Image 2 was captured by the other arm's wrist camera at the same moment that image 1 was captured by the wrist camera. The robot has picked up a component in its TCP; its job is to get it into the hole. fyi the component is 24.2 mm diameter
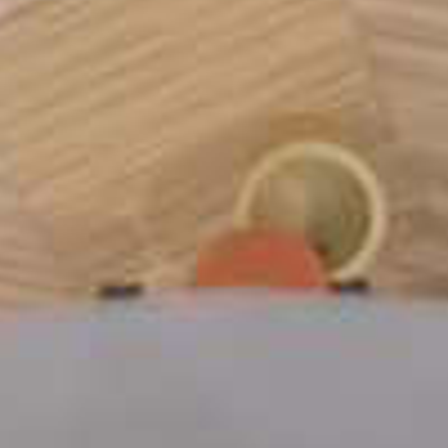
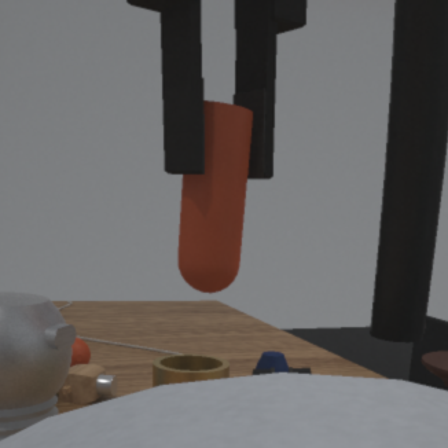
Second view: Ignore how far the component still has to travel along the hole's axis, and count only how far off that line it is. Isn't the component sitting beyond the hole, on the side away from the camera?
Yes
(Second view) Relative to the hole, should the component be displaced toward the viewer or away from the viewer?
Toward the viewer
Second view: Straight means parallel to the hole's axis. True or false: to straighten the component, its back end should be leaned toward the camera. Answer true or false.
true
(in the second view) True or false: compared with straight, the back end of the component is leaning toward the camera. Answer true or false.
false
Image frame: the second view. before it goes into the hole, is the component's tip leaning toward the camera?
yes
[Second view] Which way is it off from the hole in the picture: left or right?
Right
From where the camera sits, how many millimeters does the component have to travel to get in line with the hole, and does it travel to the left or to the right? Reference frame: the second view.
6 mm, to the left
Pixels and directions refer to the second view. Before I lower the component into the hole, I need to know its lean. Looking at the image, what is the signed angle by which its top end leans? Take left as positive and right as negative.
-3°
